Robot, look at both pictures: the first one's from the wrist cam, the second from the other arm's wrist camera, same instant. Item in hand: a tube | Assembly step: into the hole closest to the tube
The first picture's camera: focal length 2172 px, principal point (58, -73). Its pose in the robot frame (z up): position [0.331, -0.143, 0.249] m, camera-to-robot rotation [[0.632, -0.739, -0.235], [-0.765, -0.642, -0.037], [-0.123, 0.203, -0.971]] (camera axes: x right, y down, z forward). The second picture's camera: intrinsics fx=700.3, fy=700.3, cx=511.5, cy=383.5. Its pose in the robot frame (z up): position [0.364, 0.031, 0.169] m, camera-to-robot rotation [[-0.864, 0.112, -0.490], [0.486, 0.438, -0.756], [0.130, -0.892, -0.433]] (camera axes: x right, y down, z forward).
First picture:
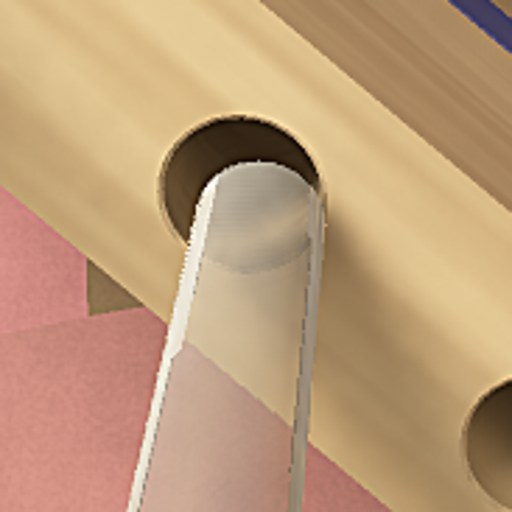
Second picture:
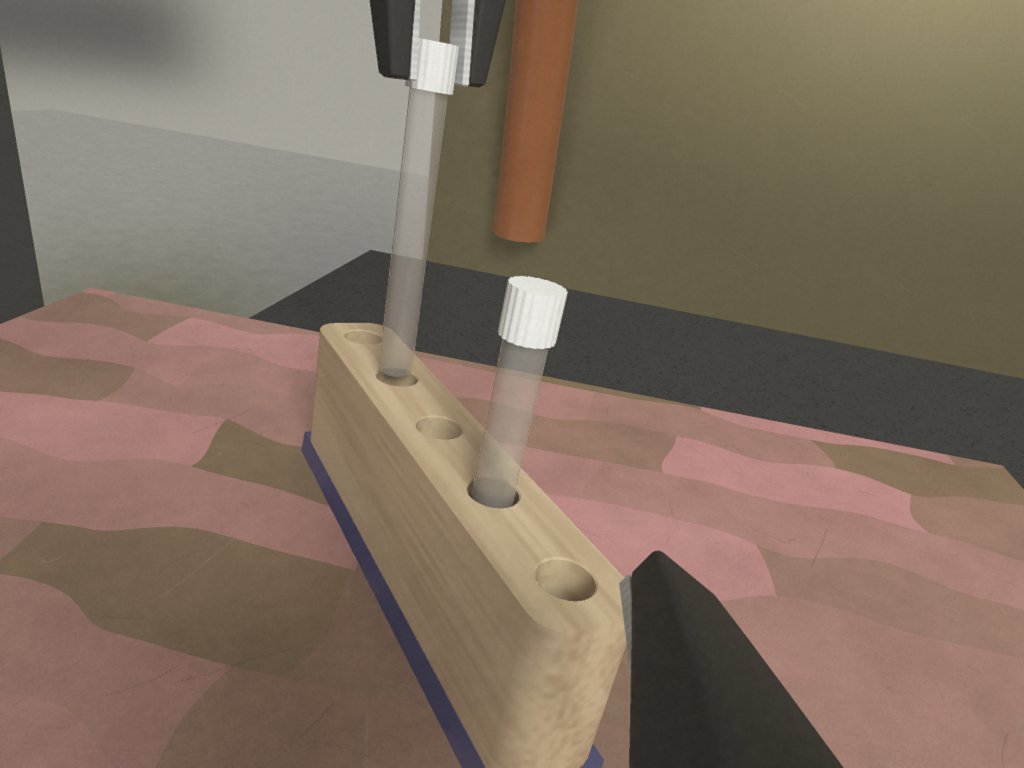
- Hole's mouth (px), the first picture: (241, 195)
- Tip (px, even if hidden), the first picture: (260, 217)
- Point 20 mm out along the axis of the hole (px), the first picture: (220, 284)
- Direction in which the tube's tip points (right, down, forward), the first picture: [0.15, -0.26, 0.95]
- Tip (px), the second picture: (395, 371)
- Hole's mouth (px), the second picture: (397, 376)
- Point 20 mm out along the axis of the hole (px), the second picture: (404, 324)
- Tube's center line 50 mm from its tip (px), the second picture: (411, 233)
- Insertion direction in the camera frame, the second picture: [-0.19, 0.90, 0.40]
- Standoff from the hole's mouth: 1 mm
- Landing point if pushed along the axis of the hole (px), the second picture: (394, 373)
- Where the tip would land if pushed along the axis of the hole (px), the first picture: (261, 212)

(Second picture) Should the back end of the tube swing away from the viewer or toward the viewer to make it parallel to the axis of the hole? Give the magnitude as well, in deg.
Toward, 1°

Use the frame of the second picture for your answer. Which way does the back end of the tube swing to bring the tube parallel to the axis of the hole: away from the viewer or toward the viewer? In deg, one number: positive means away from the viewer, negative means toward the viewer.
-1

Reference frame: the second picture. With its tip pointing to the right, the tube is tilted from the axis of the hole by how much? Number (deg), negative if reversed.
1

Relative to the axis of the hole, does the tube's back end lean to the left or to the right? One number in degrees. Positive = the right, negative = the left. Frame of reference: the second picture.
-1

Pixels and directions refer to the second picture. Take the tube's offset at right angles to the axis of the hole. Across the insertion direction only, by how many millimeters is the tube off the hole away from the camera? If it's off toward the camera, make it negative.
+2 mm

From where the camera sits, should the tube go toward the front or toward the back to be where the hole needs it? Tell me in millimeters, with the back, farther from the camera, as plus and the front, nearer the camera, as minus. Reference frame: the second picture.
-2 mm
